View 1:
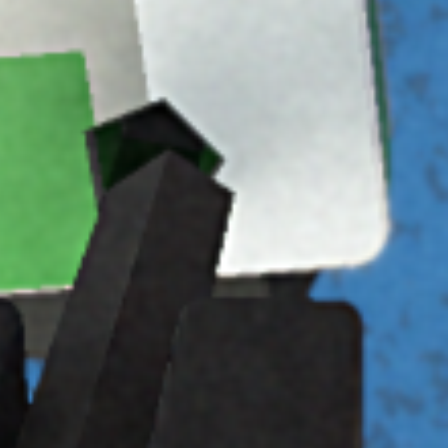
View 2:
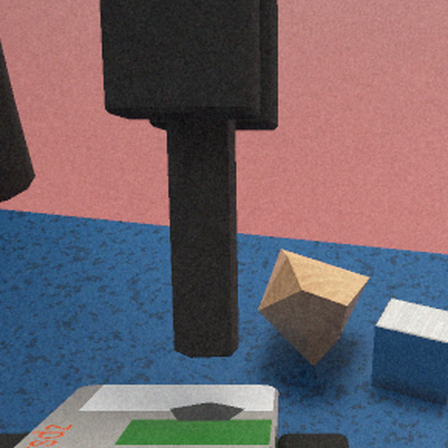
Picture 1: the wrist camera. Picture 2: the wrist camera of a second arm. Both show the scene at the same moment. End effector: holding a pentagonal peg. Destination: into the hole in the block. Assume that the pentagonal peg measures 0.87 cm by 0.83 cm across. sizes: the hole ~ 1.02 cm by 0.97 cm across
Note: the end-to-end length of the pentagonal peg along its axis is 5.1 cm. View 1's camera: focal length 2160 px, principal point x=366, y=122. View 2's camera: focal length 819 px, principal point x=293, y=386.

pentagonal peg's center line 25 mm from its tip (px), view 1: x=119, y=391
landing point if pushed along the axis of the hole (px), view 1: x=183, y=165
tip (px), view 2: x=207, y=351
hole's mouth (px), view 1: x=150, y=166

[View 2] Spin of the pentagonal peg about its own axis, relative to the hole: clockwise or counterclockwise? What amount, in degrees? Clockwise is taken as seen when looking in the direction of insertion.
counterclockwise, 12 degrees

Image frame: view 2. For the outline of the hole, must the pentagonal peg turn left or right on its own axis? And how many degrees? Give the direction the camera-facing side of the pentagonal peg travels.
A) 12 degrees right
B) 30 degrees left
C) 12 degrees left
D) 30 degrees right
C
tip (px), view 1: x=172, y=210
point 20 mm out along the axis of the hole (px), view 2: x=202, y=259
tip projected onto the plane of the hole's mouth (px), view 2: x=209, y=407
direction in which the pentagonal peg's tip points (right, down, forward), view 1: [0.03, -0.37, 0.93]
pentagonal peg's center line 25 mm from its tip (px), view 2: x=203, y=156
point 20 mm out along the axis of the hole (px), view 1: x=112, y=292

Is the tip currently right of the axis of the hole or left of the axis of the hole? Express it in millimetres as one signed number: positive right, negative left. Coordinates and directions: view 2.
0

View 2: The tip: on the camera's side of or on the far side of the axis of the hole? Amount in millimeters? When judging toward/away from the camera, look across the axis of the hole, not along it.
far side, 2 mm

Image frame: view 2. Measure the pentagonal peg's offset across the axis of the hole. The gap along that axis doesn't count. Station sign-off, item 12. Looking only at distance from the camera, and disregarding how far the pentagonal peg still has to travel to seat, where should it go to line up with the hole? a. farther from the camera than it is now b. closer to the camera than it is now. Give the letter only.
b
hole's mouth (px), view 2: x=206, y=412
